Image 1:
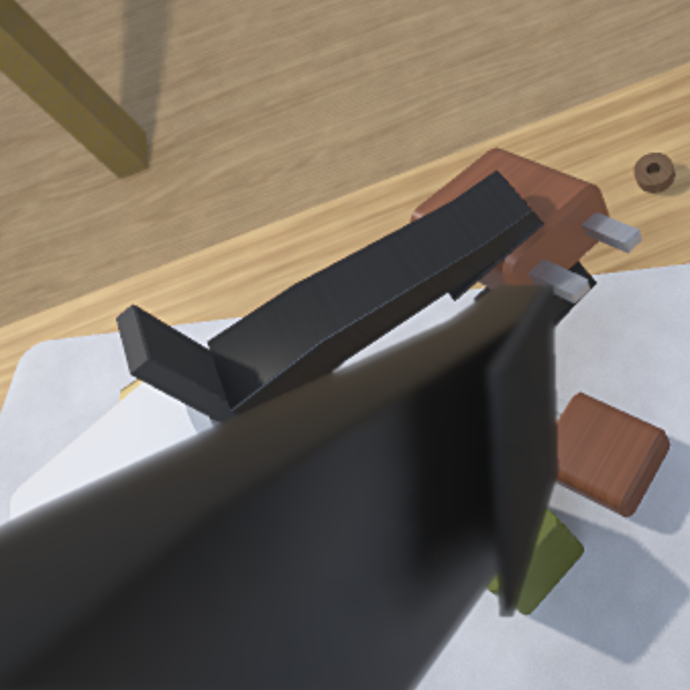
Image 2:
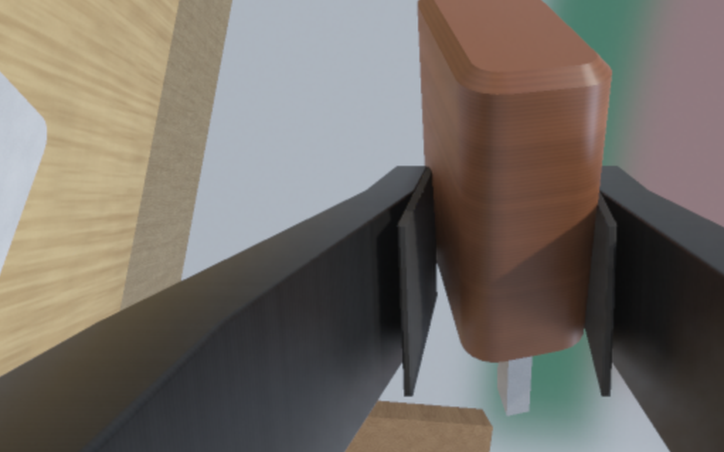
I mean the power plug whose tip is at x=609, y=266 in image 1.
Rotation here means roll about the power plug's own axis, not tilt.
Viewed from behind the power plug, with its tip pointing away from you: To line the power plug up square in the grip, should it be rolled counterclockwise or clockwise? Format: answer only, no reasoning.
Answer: Clockwise
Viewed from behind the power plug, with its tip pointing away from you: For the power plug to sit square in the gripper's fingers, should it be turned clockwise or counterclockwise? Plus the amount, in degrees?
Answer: Clockwise, 16°
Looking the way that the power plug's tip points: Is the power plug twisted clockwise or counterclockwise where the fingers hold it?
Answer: Counterclockwise
